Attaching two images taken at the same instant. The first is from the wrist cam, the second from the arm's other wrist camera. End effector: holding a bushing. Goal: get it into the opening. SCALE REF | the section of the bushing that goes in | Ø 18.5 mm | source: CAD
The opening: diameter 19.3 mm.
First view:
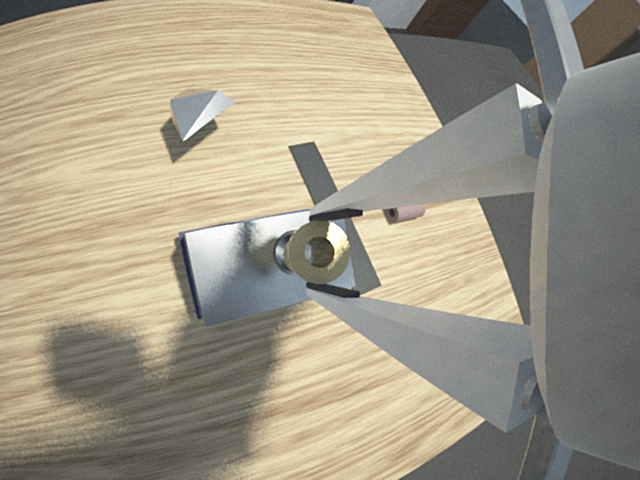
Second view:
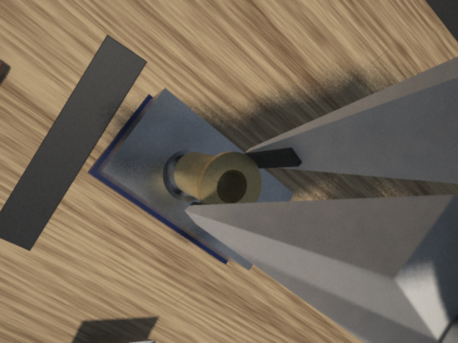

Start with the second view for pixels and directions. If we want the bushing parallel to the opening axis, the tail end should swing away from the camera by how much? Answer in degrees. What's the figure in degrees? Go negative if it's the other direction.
-4
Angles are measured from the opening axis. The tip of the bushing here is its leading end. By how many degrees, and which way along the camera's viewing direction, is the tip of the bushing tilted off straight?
4° toward the camera
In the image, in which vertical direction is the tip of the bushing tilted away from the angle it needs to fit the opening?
Up
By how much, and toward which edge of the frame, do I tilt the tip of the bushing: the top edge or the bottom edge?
9° toward the bottom edge
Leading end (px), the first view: (302, 254)
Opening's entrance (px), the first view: (295, 252)
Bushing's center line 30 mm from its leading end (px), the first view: (317, 252)
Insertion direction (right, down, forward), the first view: [-0.42, 0.02, 0.91]
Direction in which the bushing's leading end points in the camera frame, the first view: [-0.26, 0.07, 0.96]
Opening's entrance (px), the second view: (188, 175)
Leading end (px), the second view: (194, 173)
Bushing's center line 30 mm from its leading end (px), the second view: (227, 185)
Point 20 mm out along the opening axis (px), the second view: (204, 175)
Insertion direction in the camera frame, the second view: [-0.42, 0.02, 0.91]
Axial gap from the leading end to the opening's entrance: 7.7 mm
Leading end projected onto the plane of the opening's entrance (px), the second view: (188, 173)
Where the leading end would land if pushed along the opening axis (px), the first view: (296, 254)
